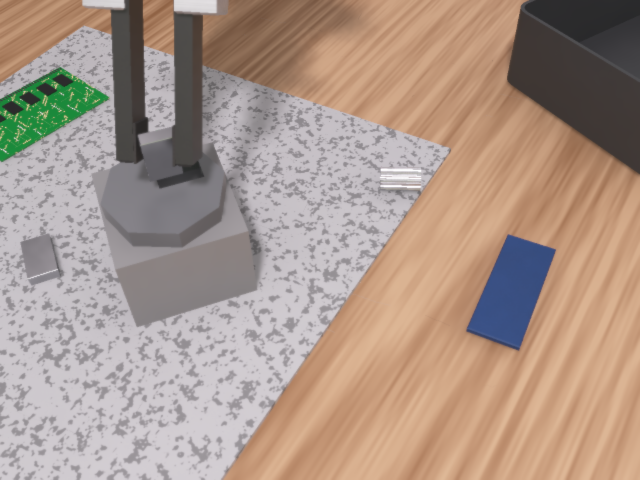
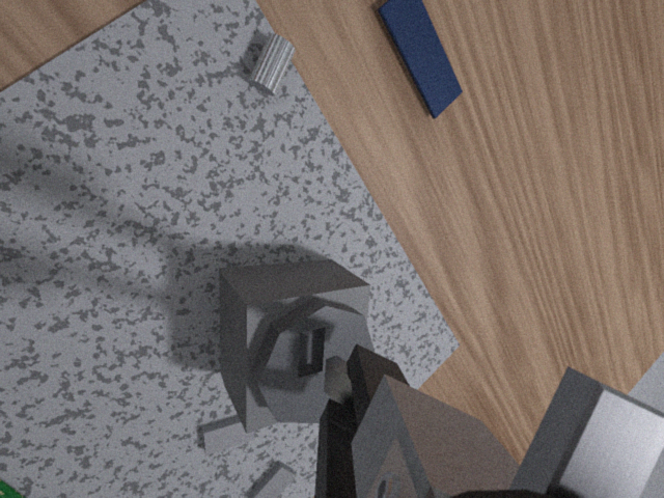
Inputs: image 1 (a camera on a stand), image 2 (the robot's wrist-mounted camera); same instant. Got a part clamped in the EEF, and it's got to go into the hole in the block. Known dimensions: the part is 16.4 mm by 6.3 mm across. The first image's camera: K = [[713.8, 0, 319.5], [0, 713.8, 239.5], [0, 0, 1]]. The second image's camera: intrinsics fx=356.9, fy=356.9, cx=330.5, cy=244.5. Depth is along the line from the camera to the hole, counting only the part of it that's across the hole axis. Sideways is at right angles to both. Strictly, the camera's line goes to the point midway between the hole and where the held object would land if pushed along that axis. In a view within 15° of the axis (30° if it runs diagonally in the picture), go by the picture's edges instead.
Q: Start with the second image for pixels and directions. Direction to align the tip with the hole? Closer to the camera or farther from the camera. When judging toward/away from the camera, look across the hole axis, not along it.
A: closer
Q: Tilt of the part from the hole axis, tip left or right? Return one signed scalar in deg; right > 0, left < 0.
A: -8
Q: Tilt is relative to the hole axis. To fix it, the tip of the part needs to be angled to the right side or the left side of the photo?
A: It needs to be angled to the right side.
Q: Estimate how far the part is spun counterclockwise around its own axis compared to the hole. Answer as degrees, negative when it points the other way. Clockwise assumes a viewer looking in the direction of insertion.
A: 0
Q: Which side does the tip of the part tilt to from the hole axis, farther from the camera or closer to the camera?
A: closer
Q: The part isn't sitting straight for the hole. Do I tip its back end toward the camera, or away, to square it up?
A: Toward
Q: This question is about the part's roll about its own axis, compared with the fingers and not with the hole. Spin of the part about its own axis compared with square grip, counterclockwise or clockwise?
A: counterclockwise
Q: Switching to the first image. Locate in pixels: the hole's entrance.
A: x=178, y=173
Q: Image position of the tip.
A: x=165, y=172
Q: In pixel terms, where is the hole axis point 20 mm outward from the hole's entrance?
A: x=172, y=145
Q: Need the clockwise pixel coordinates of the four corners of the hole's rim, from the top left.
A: x=153, y=170, x=197, y=159, x=204, y=176, x=159, y=188
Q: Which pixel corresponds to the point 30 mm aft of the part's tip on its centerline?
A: x=156, y=135
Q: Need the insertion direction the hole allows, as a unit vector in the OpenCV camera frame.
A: [0.00, 0.61, 0.79]
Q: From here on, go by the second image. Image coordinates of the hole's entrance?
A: x=311, y=352
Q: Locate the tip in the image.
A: x=329, y=373
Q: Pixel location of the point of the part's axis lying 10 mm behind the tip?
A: x=344, y=384
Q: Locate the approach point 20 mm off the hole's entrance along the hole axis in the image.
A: x=334, y=376
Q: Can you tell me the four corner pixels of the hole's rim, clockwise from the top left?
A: x=299, y=332, x=325, y=327, x=322, y=371, x=297, y=378
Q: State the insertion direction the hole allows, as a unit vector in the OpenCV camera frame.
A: [-0.51, -0.24, 0.83]
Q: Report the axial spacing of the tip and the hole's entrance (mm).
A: 8.6 mm
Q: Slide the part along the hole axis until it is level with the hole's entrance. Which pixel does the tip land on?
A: x=320, y=363
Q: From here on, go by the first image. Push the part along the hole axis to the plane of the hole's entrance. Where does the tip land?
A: x=168, y=184
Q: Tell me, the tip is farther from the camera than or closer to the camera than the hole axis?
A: closer
